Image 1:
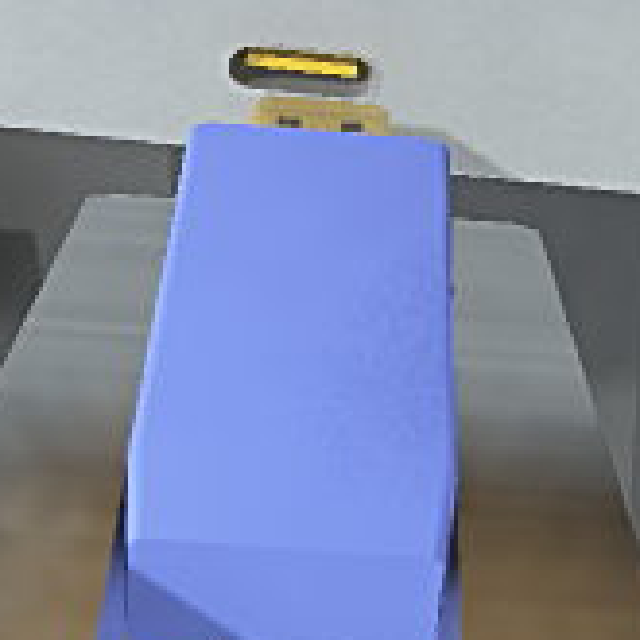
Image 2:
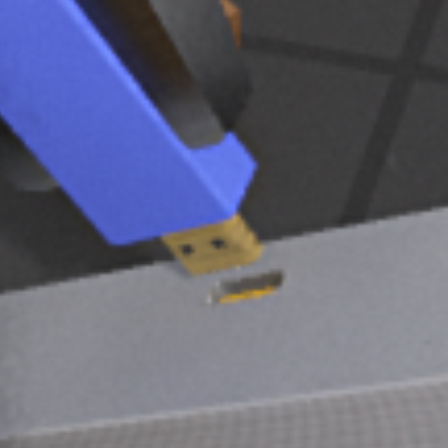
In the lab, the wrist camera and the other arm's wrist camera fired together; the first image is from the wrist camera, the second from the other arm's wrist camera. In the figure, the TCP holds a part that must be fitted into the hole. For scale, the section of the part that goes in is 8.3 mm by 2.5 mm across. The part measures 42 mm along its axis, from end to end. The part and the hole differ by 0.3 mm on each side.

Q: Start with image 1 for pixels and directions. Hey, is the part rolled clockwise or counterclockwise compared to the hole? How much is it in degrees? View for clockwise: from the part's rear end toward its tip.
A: 2.2 degrees counterclockwise
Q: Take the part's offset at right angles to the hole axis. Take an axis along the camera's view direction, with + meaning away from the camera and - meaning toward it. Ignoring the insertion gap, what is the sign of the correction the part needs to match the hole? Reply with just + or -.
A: -
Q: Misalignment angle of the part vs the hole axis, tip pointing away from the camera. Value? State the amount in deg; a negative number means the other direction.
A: 5.6
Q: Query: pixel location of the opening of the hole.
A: [301, 72]
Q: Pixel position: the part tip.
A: [321, 115]
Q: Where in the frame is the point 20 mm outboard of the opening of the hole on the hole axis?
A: [281, 284]
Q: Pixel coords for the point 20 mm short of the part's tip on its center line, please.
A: [306, 304]
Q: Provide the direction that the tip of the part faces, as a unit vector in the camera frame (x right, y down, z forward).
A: [0.00, -0.41, 0.91]
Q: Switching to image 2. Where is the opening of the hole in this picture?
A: [245, 288]
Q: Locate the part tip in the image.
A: [227, 261]
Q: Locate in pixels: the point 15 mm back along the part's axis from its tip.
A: [132, 143]
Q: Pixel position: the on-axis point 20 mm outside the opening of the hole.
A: [125, 114]
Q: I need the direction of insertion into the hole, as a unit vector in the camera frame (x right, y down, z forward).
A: [0.54, 0.62, 0.57]
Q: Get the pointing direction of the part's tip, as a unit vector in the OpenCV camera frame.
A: [0.57, 0.54, 0.62]
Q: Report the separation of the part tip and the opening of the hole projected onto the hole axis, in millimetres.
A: 2
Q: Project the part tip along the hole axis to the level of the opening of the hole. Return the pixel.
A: [239, 278]
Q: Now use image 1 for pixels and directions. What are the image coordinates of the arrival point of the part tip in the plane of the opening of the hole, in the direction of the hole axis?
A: [323, 95]
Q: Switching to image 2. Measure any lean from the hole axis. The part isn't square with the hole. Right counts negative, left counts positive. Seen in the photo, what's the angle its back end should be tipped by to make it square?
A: -3.8°
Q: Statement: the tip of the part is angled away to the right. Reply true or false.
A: true
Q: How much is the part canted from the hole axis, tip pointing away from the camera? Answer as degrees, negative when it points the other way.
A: 4.2
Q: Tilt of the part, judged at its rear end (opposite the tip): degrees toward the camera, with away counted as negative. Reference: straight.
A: 4.2°
